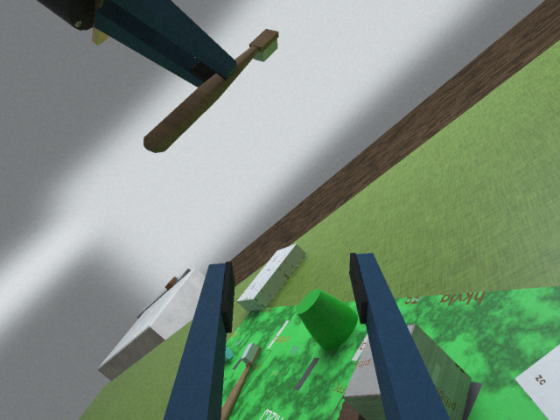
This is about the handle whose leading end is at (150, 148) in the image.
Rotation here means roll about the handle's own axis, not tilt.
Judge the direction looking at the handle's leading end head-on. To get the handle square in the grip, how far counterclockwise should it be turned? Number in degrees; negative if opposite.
-30

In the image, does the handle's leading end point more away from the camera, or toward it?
Toward

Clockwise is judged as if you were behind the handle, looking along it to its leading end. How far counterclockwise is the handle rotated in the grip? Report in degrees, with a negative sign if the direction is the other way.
-30
